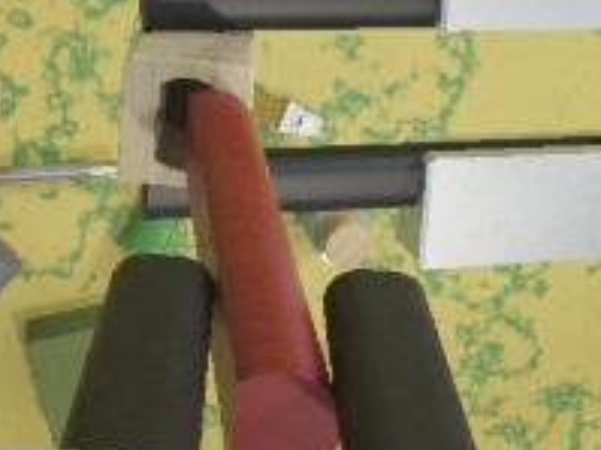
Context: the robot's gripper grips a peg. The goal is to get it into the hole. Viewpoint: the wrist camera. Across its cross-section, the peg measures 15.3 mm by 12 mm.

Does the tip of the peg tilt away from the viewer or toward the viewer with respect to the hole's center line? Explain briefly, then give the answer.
Tip at (211, 131)
50 mm back along its center line: (238, 266)
If it were straight, that would be at (197, 229)
The difference has a component of 31.3 px away from the viewer
At about 6.94 px/mm, that's 31.3 / 6.94 = 4.5 mm
Its back end leans asin(4.5 / 50) = 5° that way, so its tip points toward the viewer
Answer: Toward
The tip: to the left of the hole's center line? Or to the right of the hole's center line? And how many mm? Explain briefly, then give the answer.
Tip at (211, 131), hole at (184, 125)
Gap along the axis ≈ 1.4 mm
Pushed straight in, it lands at (211, 129)
Its miss has a component of 27.4 px to the right
Scale that way ≈ 5.81 px/mm
Offset = 27.4 / 5.81 = 4.7 mm
Answer: Right, 4.7 mm
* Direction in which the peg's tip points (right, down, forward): [-0.11, -0.47, 0.88]
